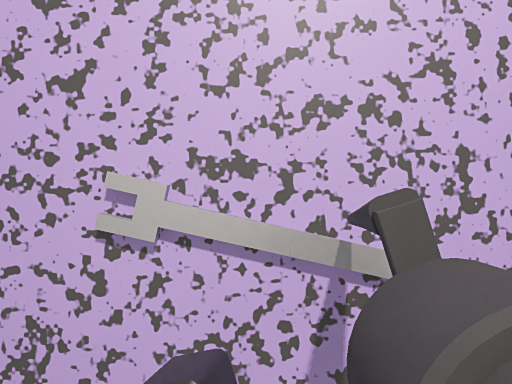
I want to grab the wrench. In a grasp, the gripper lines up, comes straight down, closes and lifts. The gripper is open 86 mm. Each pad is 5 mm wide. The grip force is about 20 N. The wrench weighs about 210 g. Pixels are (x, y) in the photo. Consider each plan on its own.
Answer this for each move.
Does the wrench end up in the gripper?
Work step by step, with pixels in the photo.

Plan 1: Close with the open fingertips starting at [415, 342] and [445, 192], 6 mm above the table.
Way in: clear.
Between the pads: nothing. They close 7 mm to the side of it.
Answer: No

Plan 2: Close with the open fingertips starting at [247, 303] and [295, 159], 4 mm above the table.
Way in: clear.
The fingers overlap it by 4 mm from their tips.
Width at the pads: 14 mm
Once gripped, the pads press on it about 5° from head-on.
Weight: about 210 g
Center of mass: [243, 231], 15 mm horizontally from the middle of where it's gripped
The pads can hold that.
Answer: Yes

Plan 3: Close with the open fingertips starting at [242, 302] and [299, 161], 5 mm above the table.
Way in: clear.
The fingers overlap it by 3 mm from their tips.
Width at the pads: 15 mm
Once gripped, the pads press on it about 10° from head-on.
Weight: about 210 g
Center of mass: [243, 231], 15 mm horizontally from the middle of where it's gripped
The pads can hold that.
Answer: Yes
